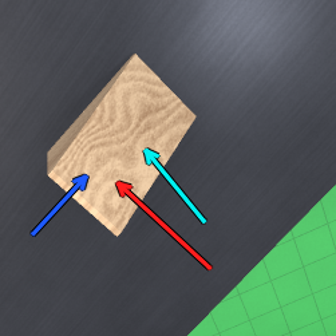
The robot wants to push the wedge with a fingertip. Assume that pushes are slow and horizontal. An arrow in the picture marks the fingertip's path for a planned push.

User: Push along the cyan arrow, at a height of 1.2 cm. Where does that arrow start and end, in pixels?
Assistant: From (204, 221) to (146, 151)

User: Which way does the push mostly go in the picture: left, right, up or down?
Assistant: up

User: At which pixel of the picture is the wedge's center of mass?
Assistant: (111, 154)

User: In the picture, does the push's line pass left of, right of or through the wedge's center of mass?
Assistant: Right of it

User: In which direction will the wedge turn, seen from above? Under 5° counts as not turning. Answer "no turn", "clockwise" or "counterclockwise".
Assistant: counterclockwise
